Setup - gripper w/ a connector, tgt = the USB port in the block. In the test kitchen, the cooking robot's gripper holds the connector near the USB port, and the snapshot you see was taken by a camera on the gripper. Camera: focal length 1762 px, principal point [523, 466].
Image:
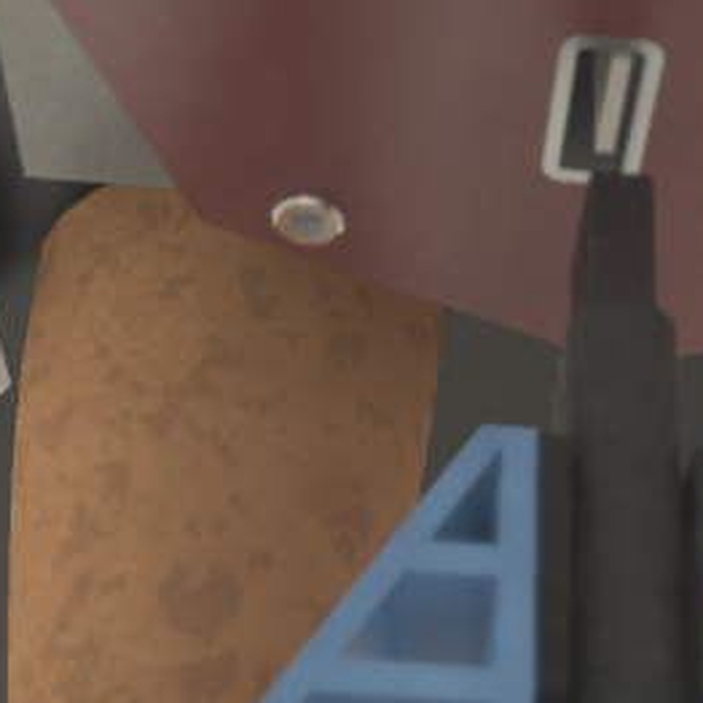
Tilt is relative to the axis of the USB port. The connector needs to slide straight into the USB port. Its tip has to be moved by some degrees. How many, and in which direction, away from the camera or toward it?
3 degrees, away from the camera.

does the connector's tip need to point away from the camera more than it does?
yes

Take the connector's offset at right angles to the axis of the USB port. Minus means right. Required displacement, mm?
0.6 mm

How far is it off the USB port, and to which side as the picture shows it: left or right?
0.6 mm to the right

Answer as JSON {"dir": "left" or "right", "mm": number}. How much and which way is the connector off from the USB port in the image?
{"dir": "right", "mm": 0.6}

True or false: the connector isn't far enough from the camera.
False

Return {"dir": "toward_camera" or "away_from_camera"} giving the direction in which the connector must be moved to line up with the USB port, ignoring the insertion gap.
{"dir": "toward_camera"}
